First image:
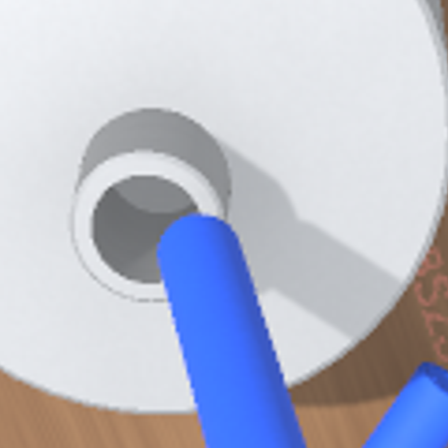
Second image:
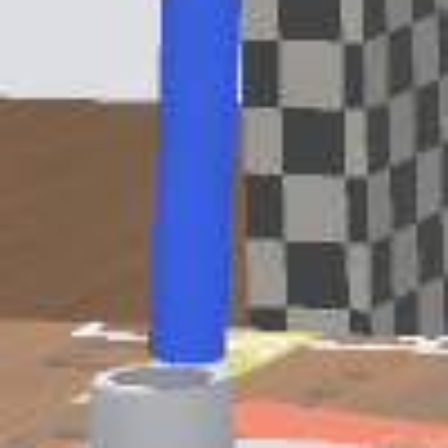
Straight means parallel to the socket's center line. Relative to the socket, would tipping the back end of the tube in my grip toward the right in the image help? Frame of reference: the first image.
No

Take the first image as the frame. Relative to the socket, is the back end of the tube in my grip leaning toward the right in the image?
Yes

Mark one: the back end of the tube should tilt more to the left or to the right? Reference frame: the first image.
left

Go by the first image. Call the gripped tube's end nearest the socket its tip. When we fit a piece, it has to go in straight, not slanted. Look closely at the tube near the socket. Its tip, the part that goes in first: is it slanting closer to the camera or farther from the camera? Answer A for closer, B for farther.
A

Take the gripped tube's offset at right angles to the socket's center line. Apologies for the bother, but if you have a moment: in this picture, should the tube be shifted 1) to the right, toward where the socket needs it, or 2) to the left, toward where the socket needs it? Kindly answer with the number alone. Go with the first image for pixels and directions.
2

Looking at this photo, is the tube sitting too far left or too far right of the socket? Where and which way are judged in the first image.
It's sitting too far right.
